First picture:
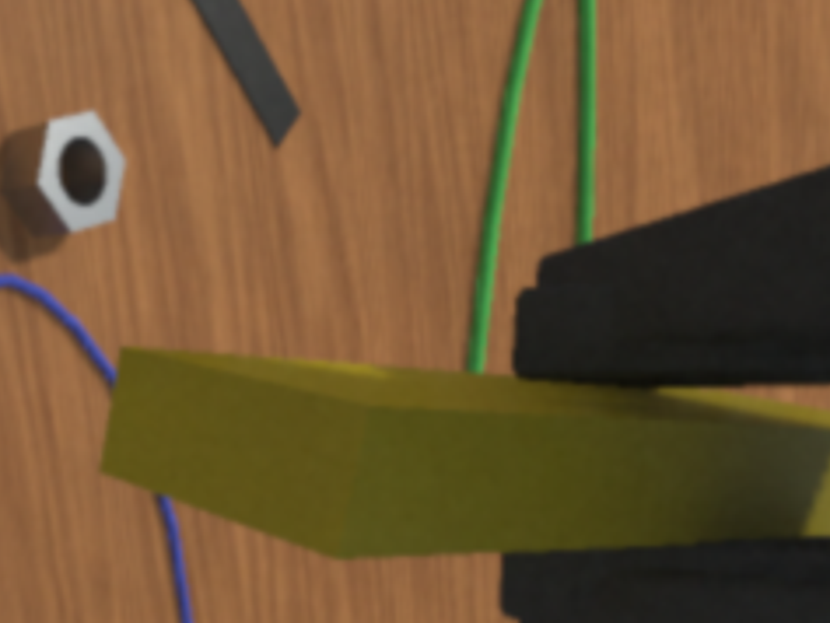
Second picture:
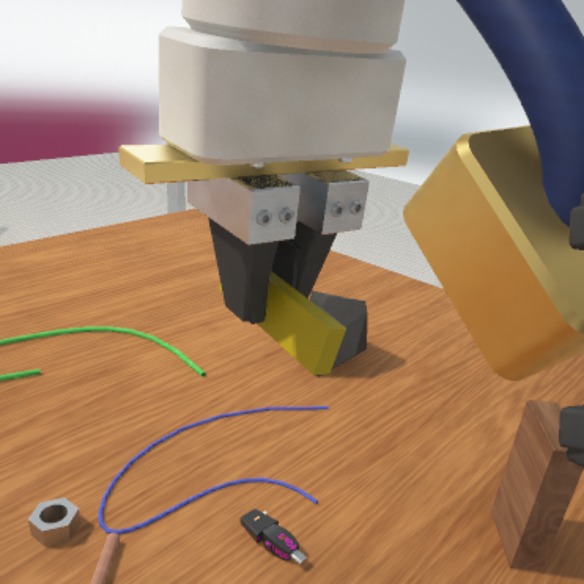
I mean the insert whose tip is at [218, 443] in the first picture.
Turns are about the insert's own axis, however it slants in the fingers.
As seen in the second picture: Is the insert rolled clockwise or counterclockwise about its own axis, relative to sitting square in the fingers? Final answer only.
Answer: clockwise
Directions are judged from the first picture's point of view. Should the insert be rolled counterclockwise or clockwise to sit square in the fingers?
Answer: counterclockwise
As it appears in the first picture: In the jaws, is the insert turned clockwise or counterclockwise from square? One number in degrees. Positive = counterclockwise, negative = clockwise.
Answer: -11.8
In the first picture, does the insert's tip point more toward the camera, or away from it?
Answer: toward
